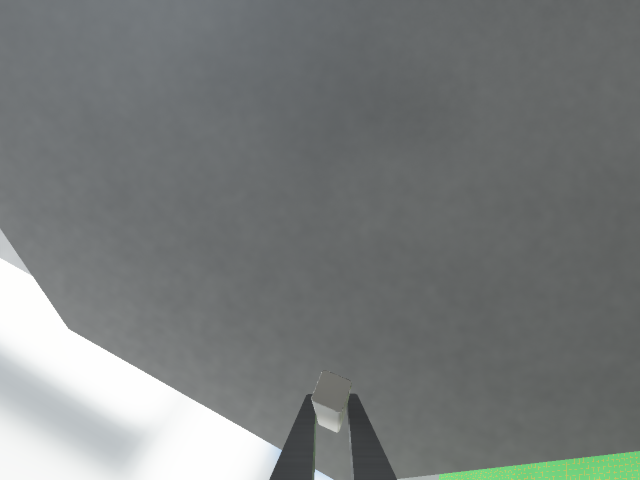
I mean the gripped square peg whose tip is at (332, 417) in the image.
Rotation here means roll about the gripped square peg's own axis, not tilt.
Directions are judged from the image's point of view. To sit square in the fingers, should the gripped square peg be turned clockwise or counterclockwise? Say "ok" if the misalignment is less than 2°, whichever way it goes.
Counterclockwise
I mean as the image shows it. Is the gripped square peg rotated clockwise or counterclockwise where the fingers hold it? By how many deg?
Clockwise, 23°
